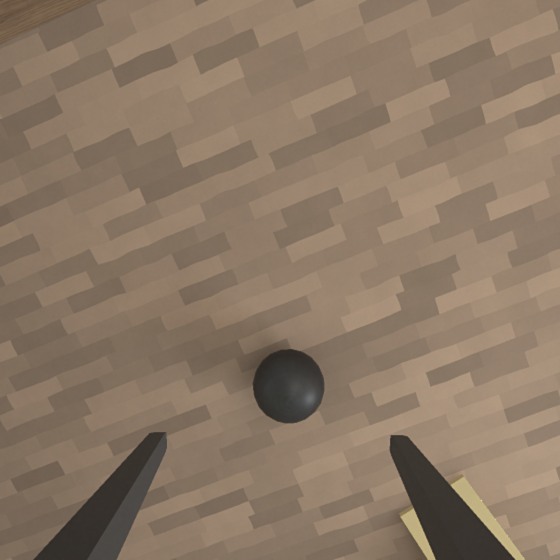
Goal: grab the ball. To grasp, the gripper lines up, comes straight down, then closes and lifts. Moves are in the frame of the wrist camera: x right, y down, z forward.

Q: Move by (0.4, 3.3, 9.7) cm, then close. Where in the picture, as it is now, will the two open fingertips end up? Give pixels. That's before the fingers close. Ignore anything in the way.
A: (221, 425) and (348, 426)

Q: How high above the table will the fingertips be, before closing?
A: 2.9 cm

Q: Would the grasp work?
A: No.

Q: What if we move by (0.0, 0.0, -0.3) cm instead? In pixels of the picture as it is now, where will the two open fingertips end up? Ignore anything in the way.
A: (163, 443) and (392, 446)

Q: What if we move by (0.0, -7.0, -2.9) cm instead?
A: (133, 226) and (422, 230)

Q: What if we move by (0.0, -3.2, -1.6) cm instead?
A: (150, 357) and (405, 360)

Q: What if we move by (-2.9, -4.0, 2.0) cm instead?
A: (111, 319) and (303, 321)
